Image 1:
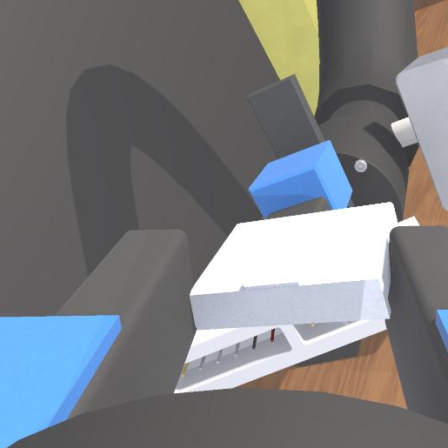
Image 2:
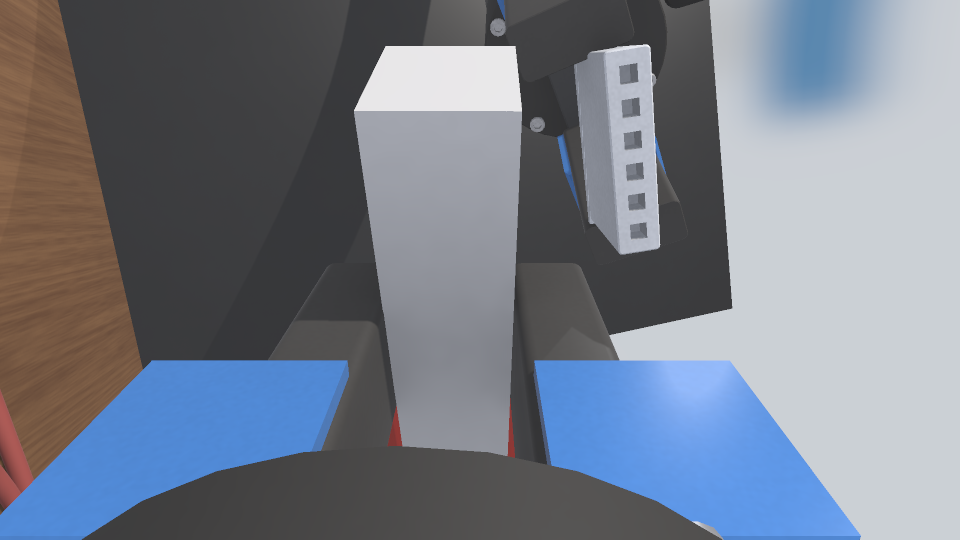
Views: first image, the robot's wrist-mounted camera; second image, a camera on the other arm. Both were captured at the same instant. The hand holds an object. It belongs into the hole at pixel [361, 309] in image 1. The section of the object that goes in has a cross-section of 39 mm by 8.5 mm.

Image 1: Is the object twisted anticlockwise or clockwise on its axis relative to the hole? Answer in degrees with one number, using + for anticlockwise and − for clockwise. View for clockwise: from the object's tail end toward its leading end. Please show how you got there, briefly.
Across its leading end, its midline runs from (241, 237) to (396, 217)
Matched to the hole, that would run from (246, 247) to (393, 206)
So it's rolled about 9° clockwise
Answer: -9

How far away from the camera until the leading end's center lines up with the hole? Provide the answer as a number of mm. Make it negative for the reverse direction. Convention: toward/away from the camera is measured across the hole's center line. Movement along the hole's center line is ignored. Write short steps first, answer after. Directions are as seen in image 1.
Image 1: leading end at (314, 228), hole at (361, 309)
Image 2: leading end at (633, 156), hole at (456, 191)
Let g be the gap along the axis, d the offset away from image 1's camera, and s the offset to the right in image 1
s ≈ -9.0 mm
In image 1 it looks -20.3 mm out along the axis: 0.54 g + 0.84 d + 0.05 s = -20.3
In image 2 it looks 10.2 mm out along the axis: 0.5 g - 0.34 d + 0.8 s = 10.2
Solving: g = 13.0 mm, d = -32.0 mm
Answer: 32.0

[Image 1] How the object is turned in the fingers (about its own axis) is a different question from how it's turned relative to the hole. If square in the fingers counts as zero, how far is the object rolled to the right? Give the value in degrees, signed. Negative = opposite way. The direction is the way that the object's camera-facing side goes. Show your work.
Across its leading end, its midline runs from (241, 237) to (396, 217)
Square in the fingers, that would run from (236, 218) to (398, 238)
So it's rolled about 16° to the left
Answer: -16

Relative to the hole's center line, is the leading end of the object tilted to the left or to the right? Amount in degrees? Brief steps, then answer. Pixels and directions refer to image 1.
Leading end at (314, 228)
20 mm back along its center line: (291, 280)
If it were straight, that would be at (316, 267)
The difference has a component of 27.2 px to the left
At about 4.99 px/mm, that's 27.2 / 4.99 = 5.5 mm
Its tail end leans asin(5.5 / 20) = 16° that way, so its leading end points to the right
Answer: right, 16 degrees

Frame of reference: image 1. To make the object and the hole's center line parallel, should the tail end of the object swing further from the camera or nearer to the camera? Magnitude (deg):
nearer, 8 degrees

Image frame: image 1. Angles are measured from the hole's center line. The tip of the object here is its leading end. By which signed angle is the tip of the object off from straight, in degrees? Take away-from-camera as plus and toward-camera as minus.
-8°
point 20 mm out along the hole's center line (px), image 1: (369, 352)
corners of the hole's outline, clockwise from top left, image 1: (290, 321), (421, 270), (432, 296), (304, 345)
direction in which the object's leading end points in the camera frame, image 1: [0.23, -0.53, 0.81]
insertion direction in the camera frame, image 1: [-0.02, -0.40, 0.92]
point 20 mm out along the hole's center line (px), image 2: (461, 141)
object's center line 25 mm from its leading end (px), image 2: (603, 139)
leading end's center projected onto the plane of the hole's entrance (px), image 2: (648, 190)
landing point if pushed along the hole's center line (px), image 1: (314, 209)

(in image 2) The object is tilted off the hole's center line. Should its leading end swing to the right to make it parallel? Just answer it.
no

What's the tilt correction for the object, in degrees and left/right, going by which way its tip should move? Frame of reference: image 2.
6° left
